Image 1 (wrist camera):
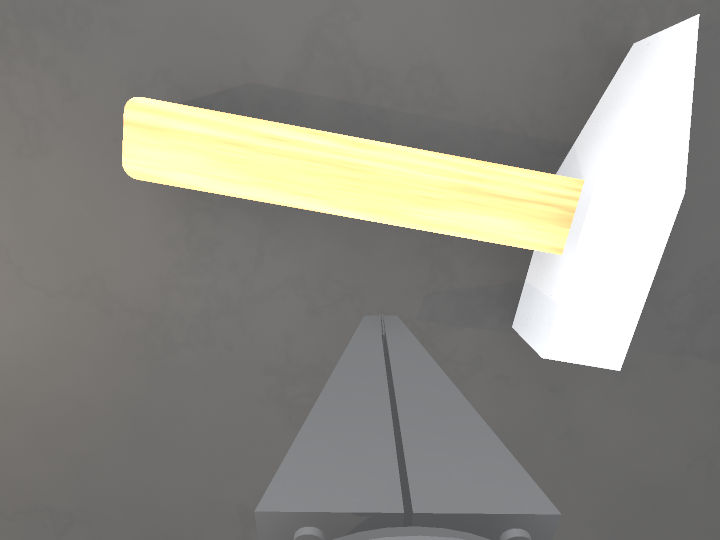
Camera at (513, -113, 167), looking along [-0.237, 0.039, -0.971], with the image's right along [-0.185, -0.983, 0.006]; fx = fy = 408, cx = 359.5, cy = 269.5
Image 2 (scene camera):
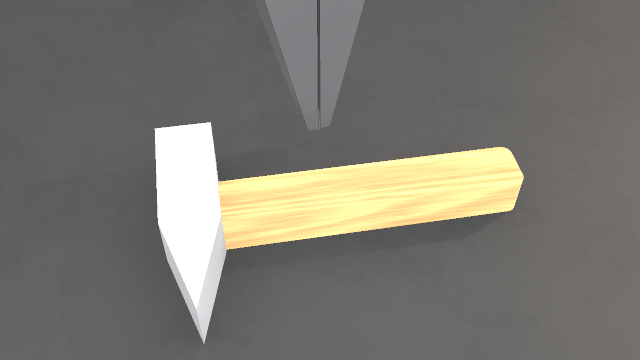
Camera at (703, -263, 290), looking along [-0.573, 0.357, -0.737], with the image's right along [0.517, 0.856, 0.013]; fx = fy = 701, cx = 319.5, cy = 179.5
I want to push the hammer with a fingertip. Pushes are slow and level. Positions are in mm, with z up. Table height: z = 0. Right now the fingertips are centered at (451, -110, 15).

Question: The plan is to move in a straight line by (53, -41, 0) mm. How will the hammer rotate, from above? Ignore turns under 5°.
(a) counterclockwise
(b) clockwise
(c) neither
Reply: b
